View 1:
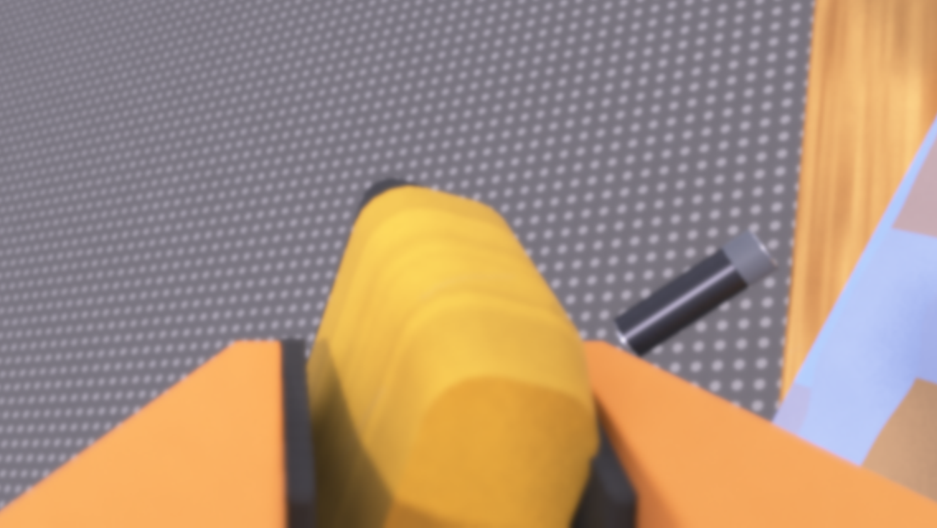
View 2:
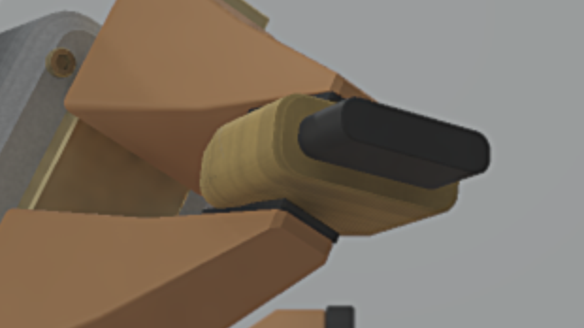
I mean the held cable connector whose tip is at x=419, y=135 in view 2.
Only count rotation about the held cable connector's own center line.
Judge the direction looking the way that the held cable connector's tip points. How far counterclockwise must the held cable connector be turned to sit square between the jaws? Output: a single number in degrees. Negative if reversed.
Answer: +17

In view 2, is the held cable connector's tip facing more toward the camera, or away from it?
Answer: Toward
